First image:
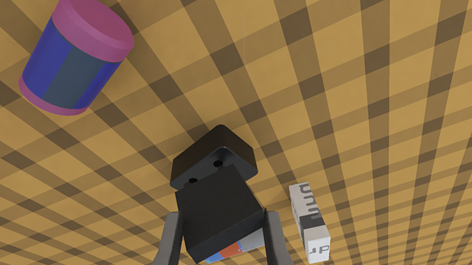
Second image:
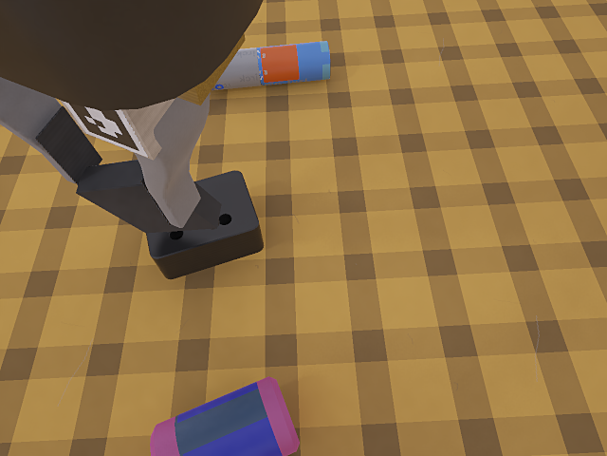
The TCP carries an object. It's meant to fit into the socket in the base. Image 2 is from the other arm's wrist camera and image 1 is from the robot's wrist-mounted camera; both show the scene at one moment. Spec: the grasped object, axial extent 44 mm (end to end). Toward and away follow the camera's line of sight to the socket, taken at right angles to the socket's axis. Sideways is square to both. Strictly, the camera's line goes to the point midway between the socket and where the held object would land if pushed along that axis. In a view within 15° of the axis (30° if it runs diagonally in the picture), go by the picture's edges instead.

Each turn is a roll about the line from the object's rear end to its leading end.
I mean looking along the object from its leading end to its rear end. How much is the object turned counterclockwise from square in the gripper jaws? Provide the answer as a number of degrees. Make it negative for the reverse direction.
-20
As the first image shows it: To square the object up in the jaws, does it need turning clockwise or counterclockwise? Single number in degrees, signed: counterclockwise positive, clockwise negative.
-20
